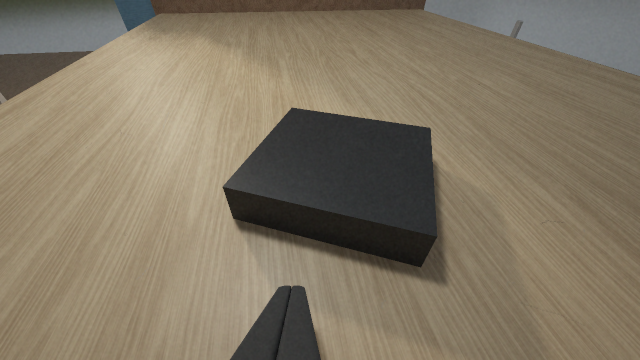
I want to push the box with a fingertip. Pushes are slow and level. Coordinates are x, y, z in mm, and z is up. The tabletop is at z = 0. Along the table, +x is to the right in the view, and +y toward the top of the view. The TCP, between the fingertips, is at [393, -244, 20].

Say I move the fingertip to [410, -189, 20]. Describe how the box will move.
It slides along with almost no turn.

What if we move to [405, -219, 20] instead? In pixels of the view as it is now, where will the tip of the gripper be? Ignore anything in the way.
[321, 238]

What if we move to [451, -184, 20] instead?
[399, 188]

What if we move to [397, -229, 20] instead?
[303, 255]

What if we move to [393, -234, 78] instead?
[281, 157]

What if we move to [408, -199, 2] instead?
[325, 227]

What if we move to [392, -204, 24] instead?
[296, 208]
